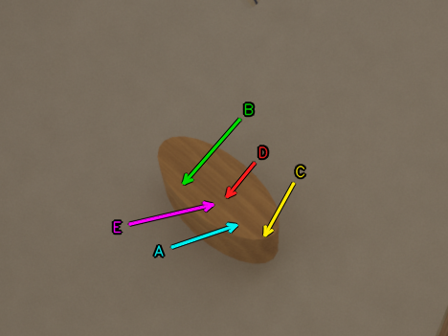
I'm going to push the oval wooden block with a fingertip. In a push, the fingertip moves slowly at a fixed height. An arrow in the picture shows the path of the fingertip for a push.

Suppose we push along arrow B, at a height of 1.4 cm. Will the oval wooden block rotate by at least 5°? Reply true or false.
true
